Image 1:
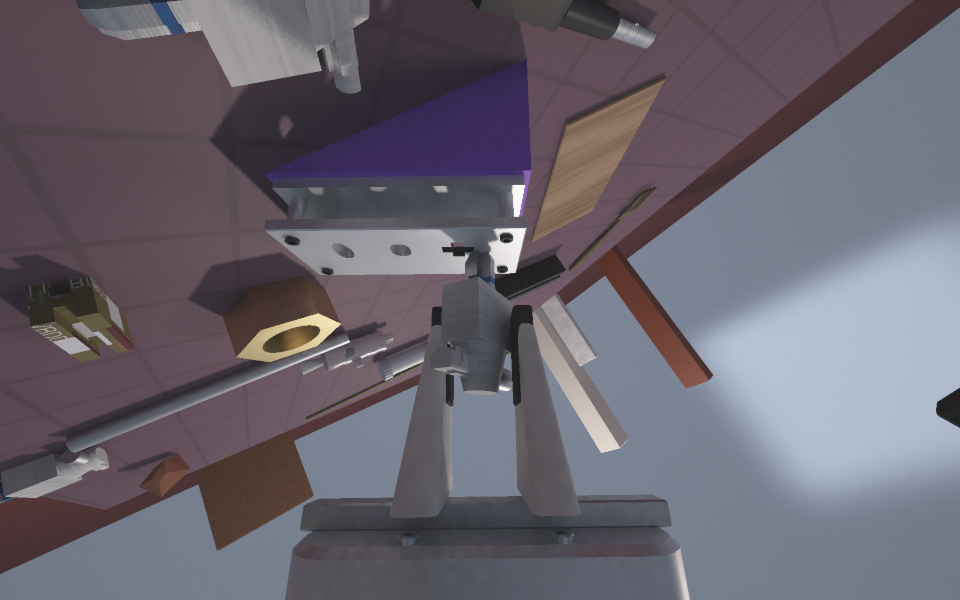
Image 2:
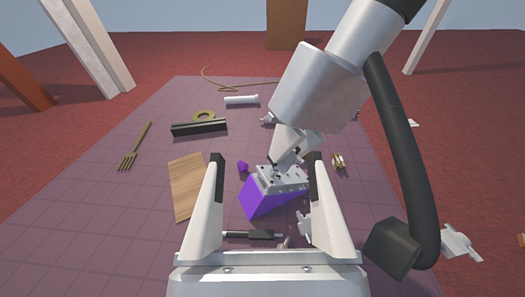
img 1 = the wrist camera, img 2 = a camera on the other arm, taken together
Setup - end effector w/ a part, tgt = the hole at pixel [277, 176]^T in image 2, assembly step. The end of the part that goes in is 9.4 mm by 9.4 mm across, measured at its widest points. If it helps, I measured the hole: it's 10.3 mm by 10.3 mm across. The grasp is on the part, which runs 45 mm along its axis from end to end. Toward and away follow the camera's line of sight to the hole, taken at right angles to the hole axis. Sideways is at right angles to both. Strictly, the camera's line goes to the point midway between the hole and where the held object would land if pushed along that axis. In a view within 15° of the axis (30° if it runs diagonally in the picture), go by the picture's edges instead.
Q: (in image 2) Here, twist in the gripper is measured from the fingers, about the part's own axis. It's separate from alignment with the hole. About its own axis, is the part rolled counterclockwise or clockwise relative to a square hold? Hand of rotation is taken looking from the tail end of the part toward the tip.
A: Counterclockwise

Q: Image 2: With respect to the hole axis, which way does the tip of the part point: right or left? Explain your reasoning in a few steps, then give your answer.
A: Tip at (272, 174)
20 mm back along its center line: (279, 162)
If it were straight, that would be at (279, 162)
The difference has a component of 0.8 px right
At about 0.86 px/mm, that's 0.8 / 0.86 = 0.9 mm
Its tail end leans asin(0.9 / 20) = 3° that way, so its tip points left
So: Left

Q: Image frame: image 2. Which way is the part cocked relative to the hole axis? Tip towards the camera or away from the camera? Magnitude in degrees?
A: Away, 3 degrees

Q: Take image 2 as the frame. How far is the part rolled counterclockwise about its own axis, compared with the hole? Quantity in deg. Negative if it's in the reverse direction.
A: 27

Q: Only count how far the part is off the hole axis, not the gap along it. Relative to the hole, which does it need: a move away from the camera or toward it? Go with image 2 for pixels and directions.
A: away
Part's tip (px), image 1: (479, 255)
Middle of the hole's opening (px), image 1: (458, 249)
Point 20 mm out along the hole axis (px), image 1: (457, 308)
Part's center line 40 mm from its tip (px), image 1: (481, 376)
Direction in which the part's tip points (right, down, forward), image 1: [-0.01, -0.93, 0.36]
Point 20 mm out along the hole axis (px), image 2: (285, 164)
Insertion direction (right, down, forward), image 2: [-0.41, 0.79, 0.46]
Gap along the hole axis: 0.4 mm
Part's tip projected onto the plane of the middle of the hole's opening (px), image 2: (271, 174)
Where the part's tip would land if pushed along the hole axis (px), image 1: (479, 254)

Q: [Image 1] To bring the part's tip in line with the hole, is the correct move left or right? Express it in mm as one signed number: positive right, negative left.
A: -7.0

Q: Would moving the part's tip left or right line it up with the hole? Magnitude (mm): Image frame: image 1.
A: Left, 7.0 mm
